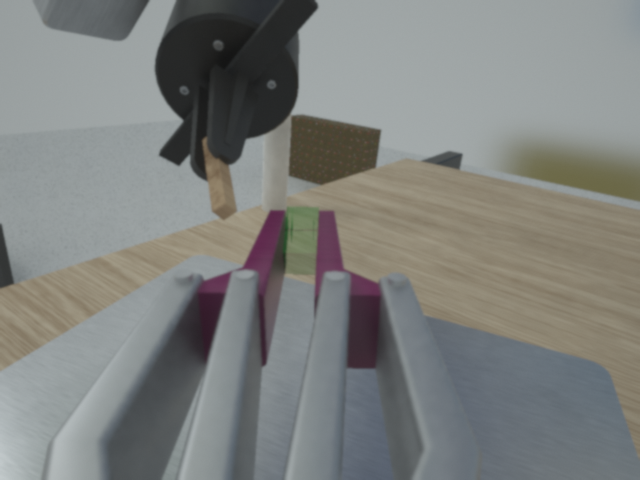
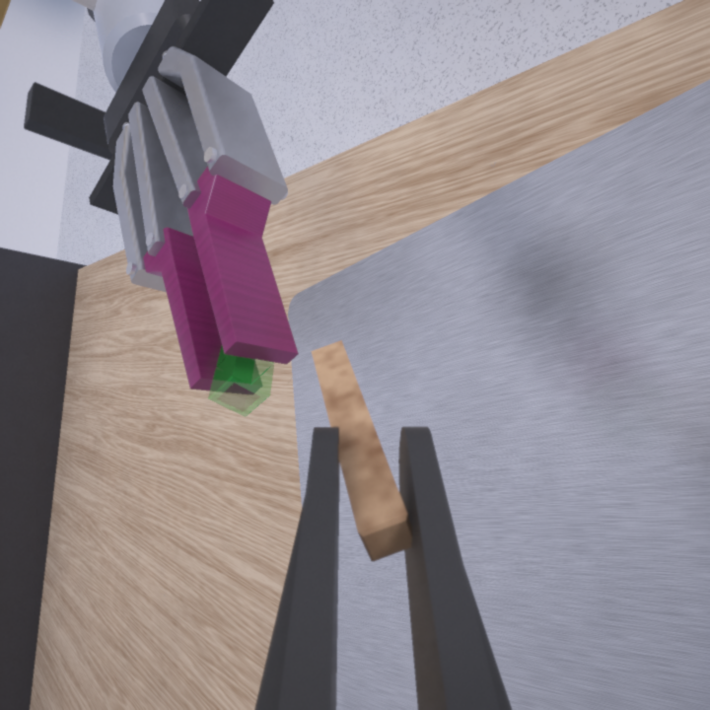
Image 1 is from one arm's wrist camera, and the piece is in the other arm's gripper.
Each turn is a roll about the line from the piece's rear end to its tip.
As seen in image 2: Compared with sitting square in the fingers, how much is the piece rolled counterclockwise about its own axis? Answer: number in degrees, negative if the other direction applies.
+17
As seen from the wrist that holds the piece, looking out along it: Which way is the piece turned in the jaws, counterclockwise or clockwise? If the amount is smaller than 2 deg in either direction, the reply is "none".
Counterclockwise
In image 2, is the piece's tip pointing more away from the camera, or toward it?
Away
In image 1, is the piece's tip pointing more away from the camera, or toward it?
Toward
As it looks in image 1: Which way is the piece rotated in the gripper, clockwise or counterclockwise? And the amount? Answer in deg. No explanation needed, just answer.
17 deg clockwise
